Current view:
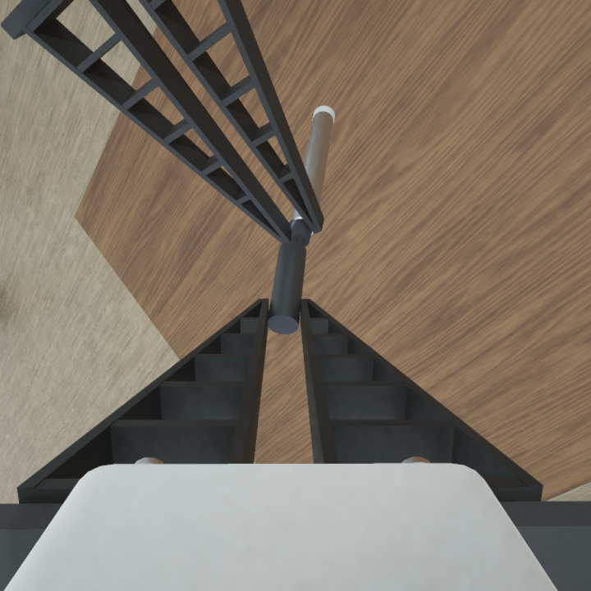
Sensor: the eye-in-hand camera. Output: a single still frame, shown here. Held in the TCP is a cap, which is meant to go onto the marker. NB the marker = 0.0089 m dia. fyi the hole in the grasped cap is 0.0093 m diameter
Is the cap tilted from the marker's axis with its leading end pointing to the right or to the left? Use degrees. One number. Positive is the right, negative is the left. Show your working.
Leading end at x=292, y=250
30 mm back along its center line: x=285, y=305
If it were straight, that would be at x=282, y=303
The difference has a component of 3.7 px to the right
At about 2.6 px/mm, that's 3.7 / 2.6 = 1.4 mm
Its back end leans asin(1.4 / 30) = 3° that way, so its leading end points to the left
So: -3
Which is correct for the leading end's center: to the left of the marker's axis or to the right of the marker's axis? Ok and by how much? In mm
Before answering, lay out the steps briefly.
Leading end at x=292, y=250, marker at x=298, y=249
Gap along the axis ≈ 1.8 mm
Pushed straight on, it lands at x=293, y=248
Its miss has a component of 5.5 px to the left
Scale that way ≈ 2.33 px/mm
Offset = 5.5 / 2.33 = 2.4 mm
So: left, 2.4 mm
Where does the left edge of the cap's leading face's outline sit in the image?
x=279, y=248
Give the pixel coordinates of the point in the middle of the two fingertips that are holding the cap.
x=284, y=310
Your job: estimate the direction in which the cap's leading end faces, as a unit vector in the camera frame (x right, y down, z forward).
[0.09, -0.76, 0.64]
